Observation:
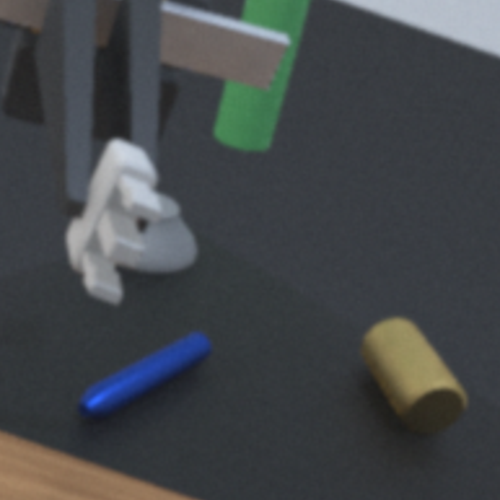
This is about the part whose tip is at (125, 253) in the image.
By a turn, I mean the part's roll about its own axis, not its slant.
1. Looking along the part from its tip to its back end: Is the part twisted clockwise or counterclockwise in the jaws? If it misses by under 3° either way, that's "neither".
Clockwise
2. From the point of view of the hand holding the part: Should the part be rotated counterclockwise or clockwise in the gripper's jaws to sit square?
Clockwise
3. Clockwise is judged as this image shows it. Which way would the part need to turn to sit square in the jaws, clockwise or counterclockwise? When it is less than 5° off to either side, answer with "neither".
Counterclockwise
